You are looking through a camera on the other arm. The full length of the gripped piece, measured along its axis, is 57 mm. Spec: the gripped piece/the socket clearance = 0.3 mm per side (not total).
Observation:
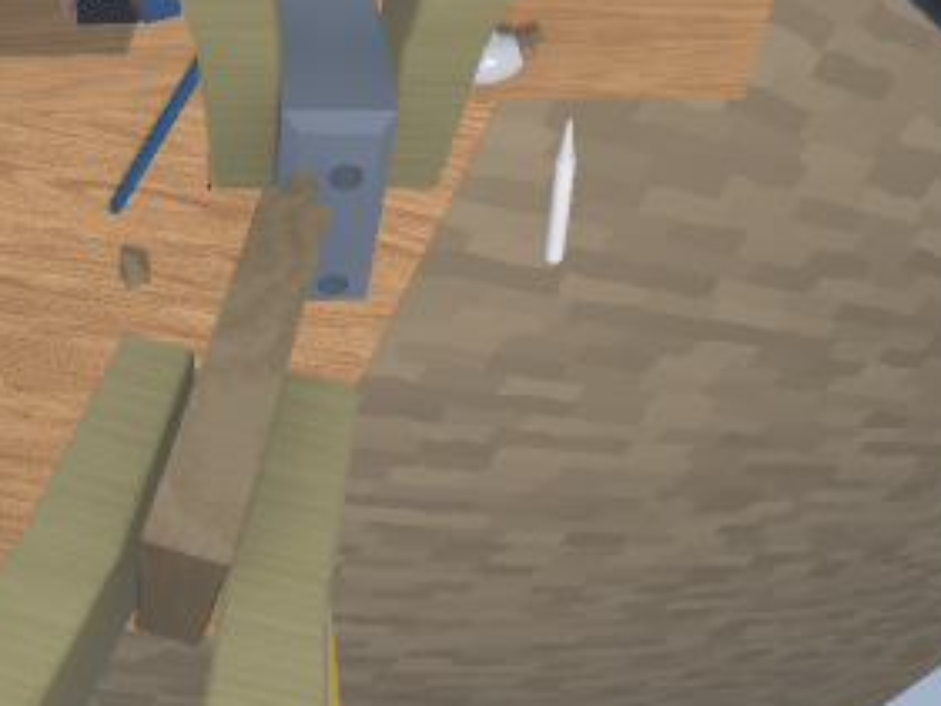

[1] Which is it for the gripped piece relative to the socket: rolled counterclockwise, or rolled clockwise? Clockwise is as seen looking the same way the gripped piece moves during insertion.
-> Clockwise
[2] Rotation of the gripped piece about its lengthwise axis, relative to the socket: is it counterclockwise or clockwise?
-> Clockwise
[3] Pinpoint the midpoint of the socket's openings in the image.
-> (339, 234)
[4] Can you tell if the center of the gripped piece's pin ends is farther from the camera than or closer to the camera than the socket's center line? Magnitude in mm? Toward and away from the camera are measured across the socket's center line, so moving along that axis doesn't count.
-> 1 mm closer
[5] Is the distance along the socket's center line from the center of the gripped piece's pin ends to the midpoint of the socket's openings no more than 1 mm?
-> Yes
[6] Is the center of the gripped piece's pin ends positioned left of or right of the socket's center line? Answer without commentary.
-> Left
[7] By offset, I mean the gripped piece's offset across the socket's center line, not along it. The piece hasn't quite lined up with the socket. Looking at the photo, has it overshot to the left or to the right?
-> It has overshot to the left.
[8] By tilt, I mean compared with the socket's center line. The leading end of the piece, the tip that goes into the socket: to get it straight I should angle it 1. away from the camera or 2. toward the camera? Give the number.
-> 2
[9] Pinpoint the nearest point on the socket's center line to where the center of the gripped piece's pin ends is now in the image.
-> (339, 239)
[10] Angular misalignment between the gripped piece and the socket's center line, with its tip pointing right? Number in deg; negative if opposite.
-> 15
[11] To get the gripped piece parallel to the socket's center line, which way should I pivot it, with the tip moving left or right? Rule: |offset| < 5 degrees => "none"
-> Left
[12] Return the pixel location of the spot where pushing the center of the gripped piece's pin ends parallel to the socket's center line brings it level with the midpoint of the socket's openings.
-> (288, 233)
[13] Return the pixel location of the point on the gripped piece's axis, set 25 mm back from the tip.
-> (245, 377)
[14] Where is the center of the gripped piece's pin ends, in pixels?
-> (288, 237)
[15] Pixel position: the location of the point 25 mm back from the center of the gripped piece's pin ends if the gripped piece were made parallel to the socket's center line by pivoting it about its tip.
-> (295, 383)
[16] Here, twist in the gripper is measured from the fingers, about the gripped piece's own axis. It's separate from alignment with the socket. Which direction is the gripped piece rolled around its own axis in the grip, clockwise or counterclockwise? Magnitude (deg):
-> 7 degrees clockwise
